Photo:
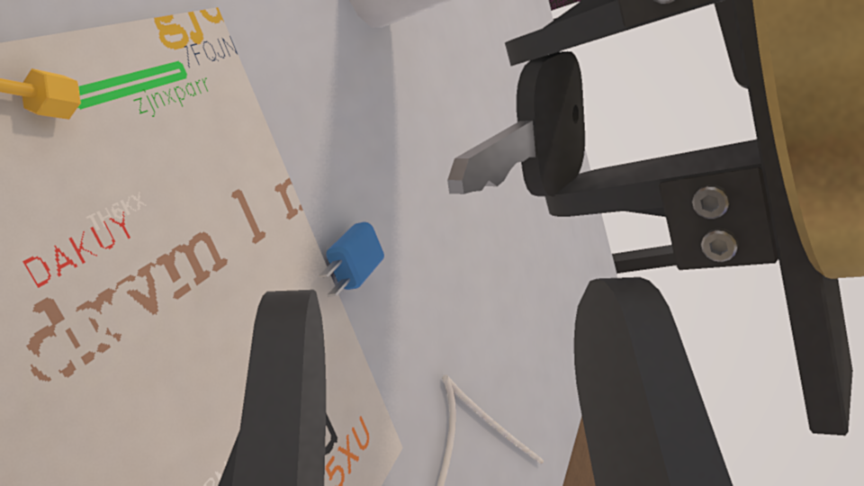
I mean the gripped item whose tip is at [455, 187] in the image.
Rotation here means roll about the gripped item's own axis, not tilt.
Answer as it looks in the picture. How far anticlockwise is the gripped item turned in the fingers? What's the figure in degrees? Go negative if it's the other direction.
-11
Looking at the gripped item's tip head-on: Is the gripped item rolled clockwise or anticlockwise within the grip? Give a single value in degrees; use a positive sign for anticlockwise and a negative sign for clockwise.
-11
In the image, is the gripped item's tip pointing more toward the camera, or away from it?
toward
